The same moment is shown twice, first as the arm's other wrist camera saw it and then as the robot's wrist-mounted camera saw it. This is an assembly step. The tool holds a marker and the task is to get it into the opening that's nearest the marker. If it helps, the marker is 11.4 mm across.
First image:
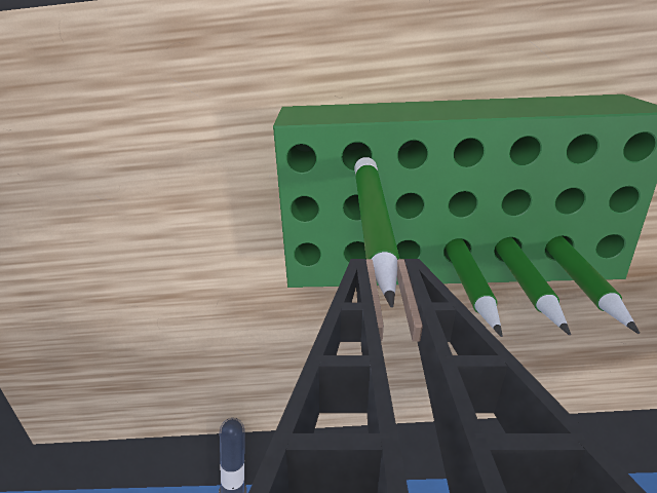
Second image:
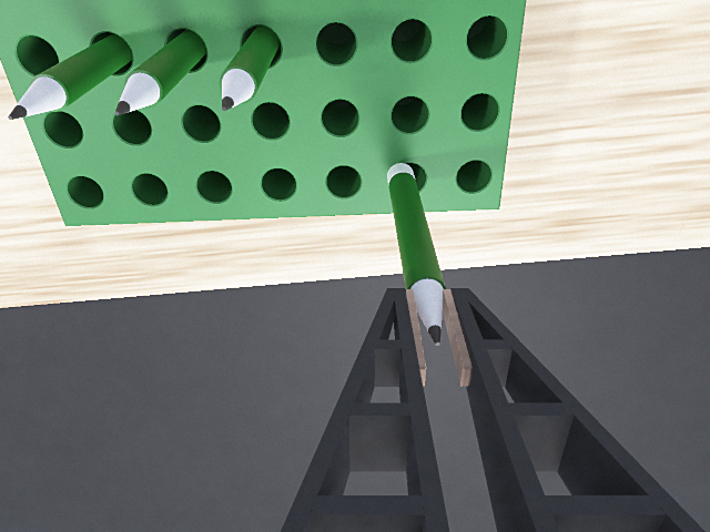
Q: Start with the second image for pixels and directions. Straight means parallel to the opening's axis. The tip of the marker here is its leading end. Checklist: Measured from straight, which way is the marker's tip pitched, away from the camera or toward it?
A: The tip is pitched 3° away from the camera.
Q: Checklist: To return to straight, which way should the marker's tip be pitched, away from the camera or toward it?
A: The tip should be pitched 3° toward the camera.
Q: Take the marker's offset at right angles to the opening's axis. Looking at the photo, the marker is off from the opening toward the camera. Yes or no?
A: Yes
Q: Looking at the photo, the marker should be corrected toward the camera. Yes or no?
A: No
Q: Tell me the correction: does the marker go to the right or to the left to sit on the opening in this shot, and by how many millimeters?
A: To the right, 3.3 millimeters
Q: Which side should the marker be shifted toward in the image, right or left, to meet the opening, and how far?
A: Right, 3.3 mm
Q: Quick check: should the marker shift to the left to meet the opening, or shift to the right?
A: It should shift to the right.
